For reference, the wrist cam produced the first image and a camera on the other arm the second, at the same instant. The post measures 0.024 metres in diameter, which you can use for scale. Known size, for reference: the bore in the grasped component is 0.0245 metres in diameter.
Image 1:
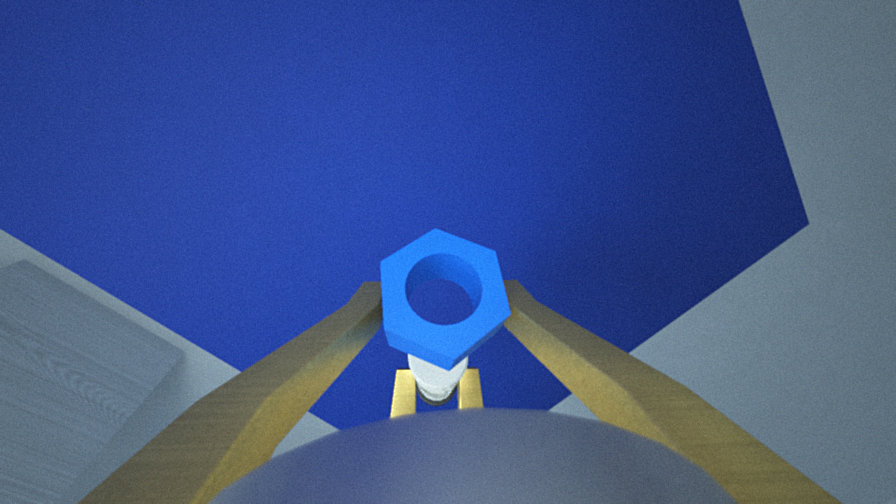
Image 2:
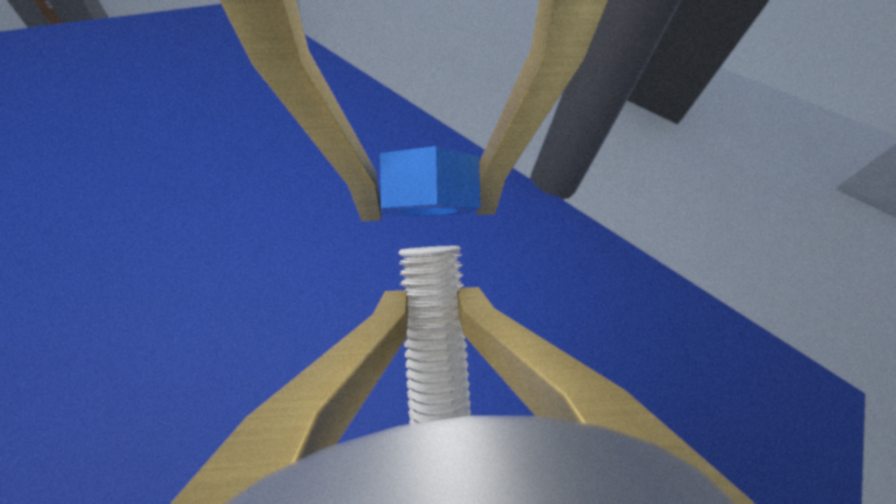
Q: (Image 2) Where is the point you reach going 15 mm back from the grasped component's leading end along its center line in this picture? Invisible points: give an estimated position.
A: (427, 175)

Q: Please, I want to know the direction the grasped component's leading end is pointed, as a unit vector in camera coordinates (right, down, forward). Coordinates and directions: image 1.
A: [-0.08, 0.49, 0.87]

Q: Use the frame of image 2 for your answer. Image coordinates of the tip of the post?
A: (429, 248)

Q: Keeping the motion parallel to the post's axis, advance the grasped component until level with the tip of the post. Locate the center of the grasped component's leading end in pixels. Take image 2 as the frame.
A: (430, 246)

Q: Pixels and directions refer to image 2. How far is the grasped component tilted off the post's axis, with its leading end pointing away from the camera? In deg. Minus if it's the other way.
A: -2

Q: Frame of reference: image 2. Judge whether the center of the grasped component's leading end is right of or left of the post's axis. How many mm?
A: 0.3 mm right

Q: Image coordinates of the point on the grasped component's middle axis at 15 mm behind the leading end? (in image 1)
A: (442, 293)

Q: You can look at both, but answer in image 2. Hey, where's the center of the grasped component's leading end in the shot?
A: (428, 211)

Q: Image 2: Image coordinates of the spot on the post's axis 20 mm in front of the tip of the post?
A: (426, 194)

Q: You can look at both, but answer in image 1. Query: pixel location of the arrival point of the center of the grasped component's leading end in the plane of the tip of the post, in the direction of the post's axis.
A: (439, 319)

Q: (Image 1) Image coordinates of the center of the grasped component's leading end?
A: (440, 308)

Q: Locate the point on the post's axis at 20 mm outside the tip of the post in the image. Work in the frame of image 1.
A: (439, 346)

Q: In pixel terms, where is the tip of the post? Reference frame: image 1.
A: (438, 356)

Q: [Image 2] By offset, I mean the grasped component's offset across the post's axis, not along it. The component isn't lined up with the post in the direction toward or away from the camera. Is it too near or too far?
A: Too far

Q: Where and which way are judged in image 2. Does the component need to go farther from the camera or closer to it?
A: Closer to the camera, by 14.4 mm.

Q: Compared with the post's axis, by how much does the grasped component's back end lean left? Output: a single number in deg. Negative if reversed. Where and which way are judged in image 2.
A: -2

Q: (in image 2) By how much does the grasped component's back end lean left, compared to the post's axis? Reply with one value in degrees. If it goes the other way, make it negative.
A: -2

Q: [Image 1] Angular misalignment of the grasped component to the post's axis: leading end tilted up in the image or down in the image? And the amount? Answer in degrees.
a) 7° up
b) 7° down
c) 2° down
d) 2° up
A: c

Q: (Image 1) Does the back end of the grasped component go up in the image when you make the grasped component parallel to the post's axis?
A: no
